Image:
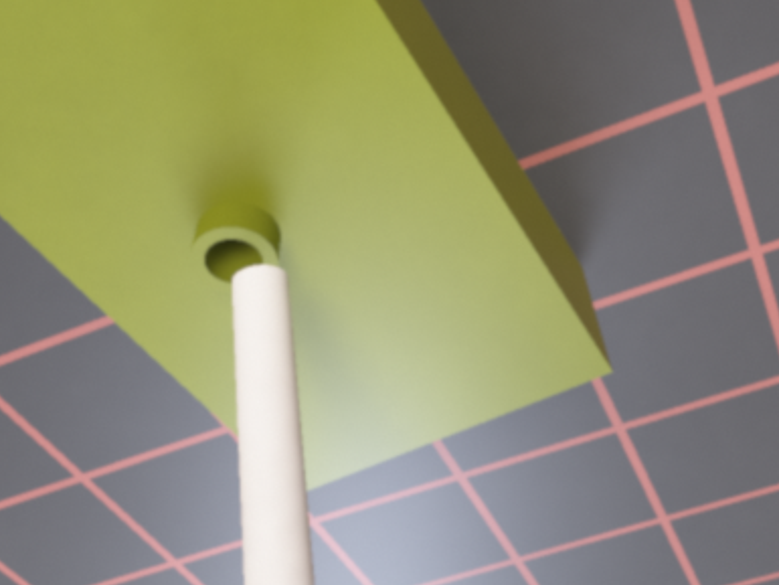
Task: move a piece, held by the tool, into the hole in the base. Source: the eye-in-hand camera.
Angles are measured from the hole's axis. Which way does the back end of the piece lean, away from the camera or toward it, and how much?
Away from the camera, 14.7 degrees.

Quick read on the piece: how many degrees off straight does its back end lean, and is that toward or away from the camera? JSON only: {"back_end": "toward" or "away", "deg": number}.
{"back_end": "away", "deg": 14.7}

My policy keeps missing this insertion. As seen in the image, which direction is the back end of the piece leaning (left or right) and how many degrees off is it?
Right, 10.6 degrees

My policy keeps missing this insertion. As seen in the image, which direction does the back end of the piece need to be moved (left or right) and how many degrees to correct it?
Left, 10.6 degrees

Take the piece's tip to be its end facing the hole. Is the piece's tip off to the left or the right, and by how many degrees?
The left, 10.6°

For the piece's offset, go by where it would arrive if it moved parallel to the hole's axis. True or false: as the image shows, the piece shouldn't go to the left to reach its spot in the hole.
False

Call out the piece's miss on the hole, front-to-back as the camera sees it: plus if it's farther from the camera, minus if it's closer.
-2.2 mm
